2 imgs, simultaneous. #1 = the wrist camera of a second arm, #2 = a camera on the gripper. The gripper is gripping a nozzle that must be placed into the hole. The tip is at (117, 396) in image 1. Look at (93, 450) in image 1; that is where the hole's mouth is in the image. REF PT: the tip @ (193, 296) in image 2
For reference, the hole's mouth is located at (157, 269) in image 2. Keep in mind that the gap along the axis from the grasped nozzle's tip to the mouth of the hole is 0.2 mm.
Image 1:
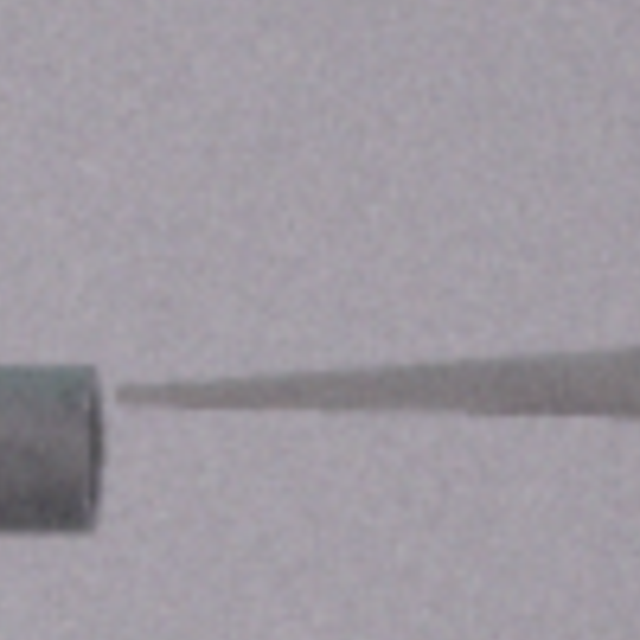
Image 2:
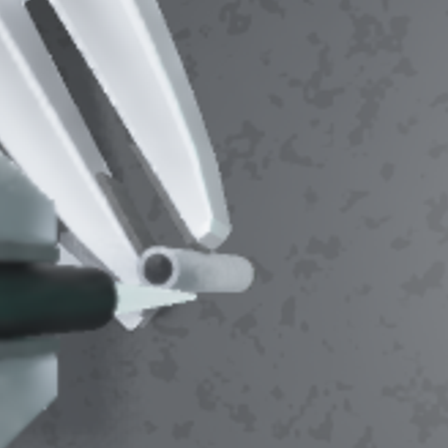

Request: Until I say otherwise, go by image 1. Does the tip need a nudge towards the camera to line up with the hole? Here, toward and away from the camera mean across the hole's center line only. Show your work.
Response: Image 1: tip at (117, 396), hole at (93, 450)
Image 2: tip at (193, 296), hole at (157, 269)
Let g be the gap along the axis, d the offset away from image 1's camera, and s the offset downward in image 1
s ≈ -3.0 mm
In image 1 it looks 1.3 mm out along the axis: 0.99 g + 0.13 d = 1.3
In image 2 it looks 4.8 mm across the axis (down is positive): 0.77 d + 0.63 s = 4.8
Solving: g = 0.2 mm, d = 8.7 mm
Final answer: Yes
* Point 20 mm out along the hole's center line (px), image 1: (487, 455)
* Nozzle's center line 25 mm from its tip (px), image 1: (579, 383)
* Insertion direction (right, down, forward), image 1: [-0.97, -0.01, 0.23]
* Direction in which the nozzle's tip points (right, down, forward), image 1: [-0.98, 0.02, 0.21]
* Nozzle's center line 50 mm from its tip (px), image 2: (86, 298)
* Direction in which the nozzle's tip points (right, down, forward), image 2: [0.44, 0.01, 0.90]
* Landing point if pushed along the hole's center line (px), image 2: (193, 296)
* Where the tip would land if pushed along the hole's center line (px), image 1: (114, 396)
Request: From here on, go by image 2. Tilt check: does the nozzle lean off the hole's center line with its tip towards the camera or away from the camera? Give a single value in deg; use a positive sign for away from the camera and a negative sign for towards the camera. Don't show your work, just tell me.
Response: 2
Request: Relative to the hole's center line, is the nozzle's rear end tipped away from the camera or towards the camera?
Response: Towards
